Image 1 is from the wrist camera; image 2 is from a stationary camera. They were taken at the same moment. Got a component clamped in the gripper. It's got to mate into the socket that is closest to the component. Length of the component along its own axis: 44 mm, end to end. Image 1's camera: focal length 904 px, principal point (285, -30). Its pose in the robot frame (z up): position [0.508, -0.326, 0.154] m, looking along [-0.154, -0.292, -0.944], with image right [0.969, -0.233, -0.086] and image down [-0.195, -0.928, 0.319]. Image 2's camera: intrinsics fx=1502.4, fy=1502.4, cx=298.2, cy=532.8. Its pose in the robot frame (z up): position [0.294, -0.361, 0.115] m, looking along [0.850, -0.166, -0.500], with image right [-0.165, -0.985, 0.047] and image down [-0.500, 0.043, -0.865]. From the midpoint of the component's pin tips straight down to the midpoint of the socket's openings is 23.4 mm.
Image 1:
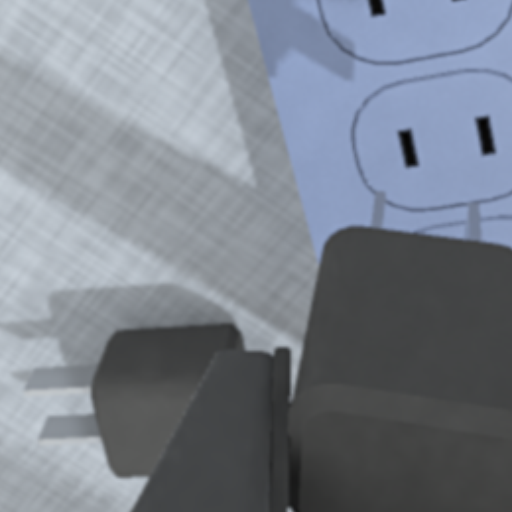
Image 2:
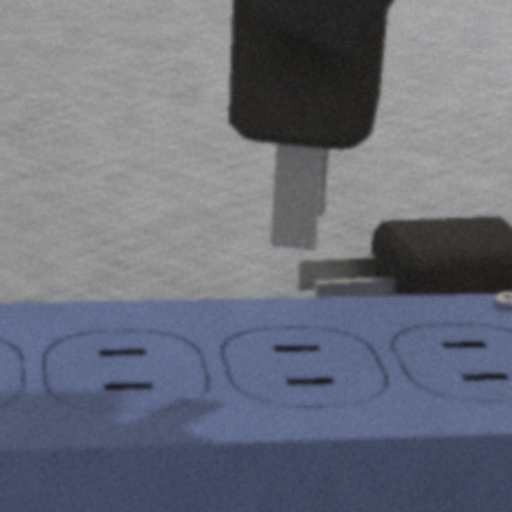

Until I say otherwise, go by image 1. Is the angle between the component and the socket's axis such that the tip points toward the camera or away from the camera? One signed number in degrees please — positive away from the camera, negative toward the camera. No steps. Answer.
0
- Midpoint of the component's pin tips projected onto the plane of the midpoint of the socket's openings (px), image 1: (416, 132)
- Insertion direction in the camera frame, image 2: [-0.05, 0.87, 0.50]
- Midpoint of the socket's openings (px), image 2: (303, 364)
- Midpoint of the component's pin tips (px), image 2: (298, 229)
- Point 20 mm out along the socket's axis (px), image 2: (309, 240)
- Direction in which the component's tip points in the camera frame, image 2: [-0.06, 0.82, 0.57]
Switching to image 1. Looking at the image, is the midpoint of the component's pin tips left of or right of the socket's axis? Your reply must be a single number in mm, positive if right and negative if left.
-5
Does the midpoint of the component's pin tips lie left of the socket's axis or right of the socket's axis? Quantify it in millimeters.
Left, 5 mm
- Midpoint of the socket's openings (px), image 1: (446, 142)
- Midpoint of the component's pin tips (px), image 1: (425, 214)
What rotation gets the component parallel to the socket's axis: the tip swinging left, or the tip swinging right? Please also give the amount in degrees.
Left, 5°
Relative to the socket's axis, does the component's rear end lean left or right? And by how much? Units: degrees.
Left, 5°
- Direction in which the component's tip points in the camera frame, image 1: [0.16, -0.33, 0.93]
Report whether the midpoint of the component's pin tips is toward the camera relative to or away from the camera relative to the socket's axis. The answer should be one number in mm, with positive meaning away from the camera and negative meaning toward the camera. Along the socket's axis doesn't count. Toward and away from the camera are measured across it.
-2
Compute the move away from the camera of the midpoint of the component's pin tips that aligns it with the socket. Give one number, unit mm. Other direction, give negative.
2
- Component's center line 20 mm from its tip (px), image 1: (421, 313)
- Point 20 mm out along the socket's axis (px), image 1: (458, 211)
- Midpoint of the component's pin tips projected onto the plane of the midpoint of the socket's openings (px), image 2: (291, 376)
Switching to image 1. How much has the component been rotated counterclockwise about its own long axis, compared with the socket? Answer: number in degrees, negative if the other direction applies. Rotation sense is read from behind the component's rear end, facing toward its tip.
-16
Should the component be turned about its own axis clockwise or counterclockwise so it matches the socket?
Counterclockwise
